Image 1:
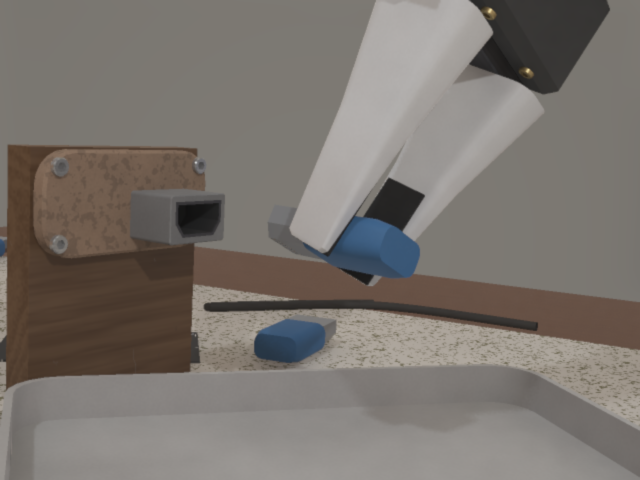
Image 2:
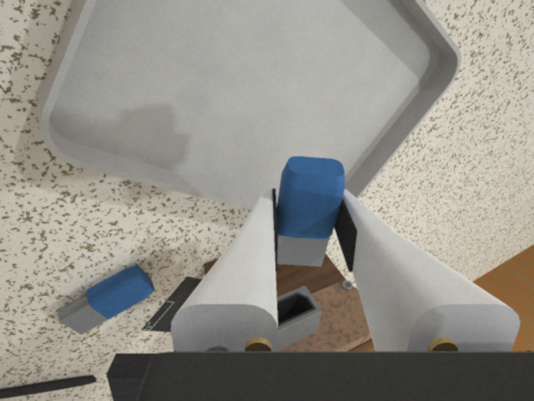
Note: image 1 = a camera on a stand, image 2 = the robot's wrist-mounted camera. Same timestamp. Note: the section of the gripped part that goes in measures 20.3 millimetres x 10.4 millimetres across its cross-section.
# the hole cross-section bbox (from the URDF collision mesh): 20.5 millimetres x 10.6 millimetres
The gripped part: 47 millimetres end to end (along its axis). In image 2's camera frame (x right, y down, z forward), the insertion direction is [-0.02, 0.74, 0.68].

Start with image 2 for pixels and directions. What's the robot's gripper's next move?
Swing the gripped part's back end 3° to the left and 4° toward the viewer, pivoting on its tip. Turn it 27° anticlockwise, as seen from its back end. Then push it straight in.
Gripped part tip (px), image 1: (287, 231)
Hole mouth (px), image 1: (198, 218)
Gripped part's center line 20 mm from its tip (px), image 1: (332, 239)
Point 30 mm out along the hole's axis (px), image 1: (262, 227)
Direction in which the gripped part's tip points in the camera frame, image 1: [-0.74, -0.14, 0.66]
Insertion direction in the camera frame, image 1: [-0.79, -0.12, 0.60]
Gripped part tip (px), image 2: (296, 256)
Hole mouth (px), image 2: (290, 307)
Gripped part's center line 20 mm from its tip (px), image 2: (304, 222)
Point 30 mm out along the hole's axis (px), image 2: (295, 271)
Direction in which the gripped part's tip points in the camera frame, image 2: [-0.09, 0.77, 0.63]
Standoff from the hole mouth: 41 mm
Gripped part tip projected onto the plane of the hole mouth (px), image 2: (290, 307)
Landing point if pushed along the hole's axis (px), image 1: (198, 218)
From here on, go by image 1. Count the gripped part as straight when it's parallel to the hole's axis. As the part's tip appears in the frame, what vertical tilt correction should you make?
Tip tilted down
